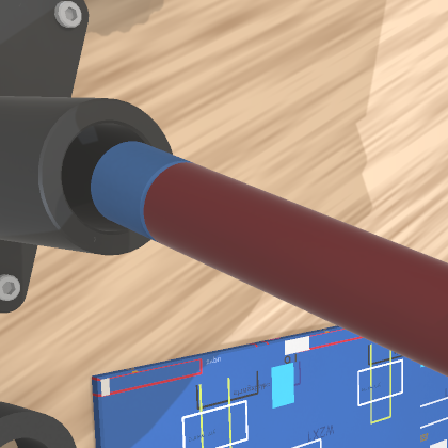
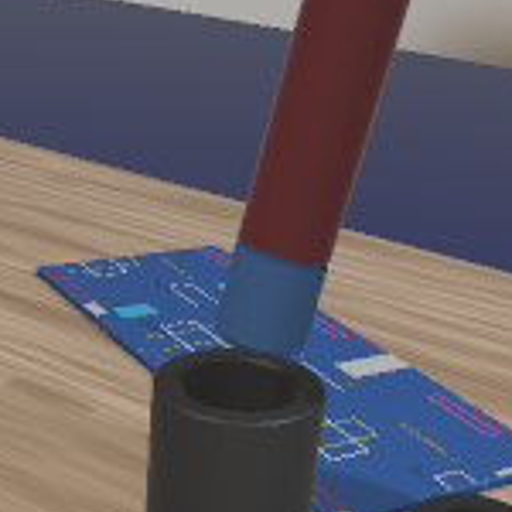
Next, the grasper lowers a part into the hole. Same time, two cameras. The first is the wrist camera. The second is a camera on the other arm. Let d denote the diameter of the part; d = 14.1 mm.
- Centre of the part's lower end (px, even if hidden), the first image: (125, 181)
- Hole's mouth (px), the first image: (113, 178)
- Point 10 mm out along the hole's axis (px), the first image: (149, 181)
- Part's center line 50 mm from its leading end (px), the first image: (337, 272)
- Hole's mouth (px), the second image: (239, 383)
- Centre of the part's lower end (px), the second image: (256, 341)
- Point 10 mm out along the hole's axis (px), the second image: (244, 323)
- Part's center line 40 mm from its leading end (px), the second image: (334, 74)
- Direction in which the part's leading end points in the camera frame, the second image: [-0.25, 0.90, 0.36]
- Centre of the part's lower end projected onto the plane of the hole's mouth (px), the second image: (252, 392)
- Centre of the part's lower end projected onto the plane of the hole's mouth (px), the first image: (94, 178)

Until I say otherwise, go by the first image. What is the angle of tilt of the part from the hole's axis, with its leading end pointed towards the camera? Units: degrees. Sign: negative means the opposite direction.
0.4

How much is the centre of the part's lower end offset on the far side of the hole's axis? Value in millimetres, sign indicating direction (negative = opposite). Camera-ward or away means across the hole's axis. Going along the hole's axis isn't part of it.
-3.7

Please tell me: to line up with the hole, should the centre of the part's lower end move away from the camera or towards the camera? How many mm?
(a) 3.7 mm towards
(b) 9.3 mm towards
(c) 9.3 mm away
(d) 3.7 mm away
d

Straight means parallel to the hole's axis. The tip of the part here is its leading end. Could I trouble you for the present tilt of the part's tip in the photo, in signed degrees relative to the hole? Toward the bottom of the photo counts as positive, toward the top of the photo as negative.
-12.0°

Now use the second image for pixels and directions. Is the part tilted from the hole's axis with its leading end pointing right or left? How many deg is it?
Left, 10.4 degrees

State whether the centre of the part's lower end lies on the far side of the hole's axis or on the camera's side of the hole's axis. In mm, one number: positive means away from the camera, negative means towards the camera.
-3.1
